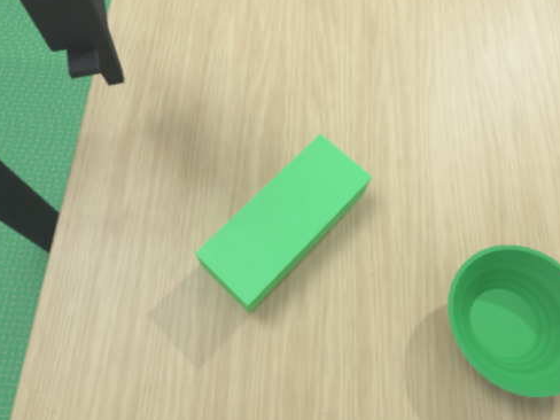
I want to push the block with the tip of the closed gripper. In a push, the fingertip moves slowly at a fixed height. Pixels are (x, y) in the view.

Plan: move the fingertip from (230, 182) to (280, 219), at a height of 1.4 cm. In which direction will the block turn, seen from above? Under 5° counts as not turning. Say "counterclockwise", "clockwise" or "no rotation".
no rotation
